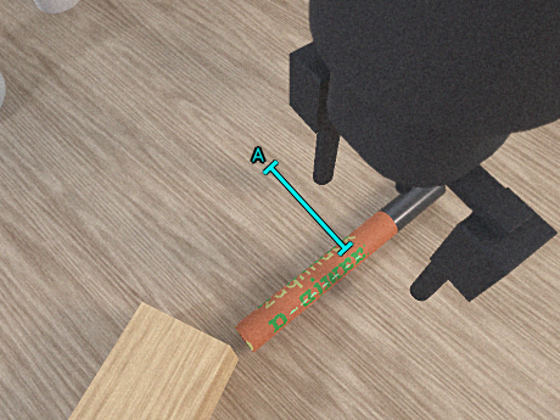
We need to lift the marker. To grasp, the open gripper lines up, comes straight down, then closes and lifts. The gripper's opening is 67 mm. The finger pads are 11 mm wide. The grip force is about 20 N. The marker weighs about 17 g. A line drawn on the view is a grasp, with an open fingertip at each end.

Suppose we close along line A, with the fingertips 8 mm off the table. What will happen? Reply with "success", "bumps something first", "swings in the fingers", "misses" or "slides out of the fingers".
bumps something first
